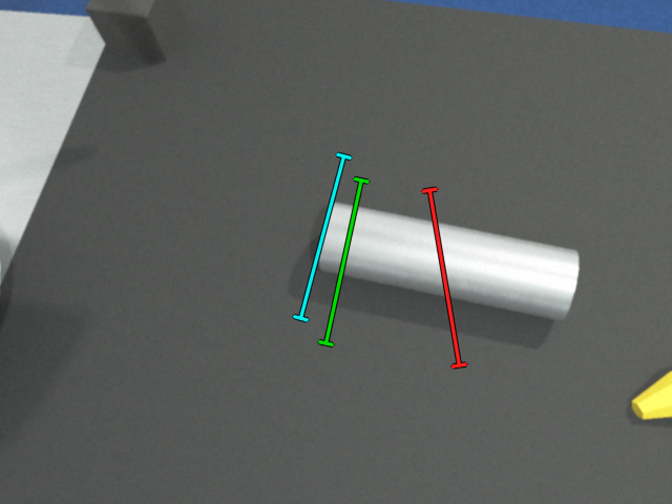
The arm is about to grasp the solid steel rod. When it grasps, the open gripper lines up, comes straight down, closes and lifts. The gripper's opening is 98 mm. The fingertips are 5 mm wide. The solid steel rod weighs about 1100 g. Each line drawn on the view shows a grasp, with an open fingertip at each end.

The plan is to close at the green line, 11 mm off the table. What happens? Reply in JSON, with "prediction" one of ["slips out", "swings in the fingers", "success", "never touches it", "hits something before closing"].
{"prediction": "swings in the fingers"}
